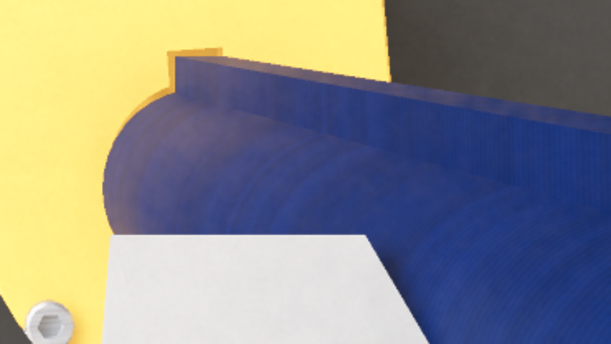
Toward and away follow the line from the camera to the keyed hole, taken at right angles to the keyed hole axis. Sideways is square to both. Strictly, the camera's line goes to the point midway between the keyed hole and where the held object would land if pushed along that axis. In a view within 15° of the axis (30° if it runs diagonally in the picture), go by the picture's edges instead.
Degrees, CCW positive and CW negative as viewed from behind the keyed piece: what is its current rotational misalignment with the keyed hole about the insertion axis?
-4°

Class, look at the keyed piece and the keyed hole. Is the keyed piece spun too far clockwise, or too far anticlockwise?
clockwise

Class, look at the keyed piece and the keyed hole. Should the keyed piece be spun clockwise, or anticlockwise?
anticlockwise

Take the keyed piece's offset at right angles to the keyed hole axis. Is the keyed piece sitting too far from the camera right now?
No

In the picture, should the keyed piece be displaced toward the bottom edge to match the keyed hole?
No

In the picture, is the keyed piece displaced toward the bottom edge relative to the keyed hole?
Yes
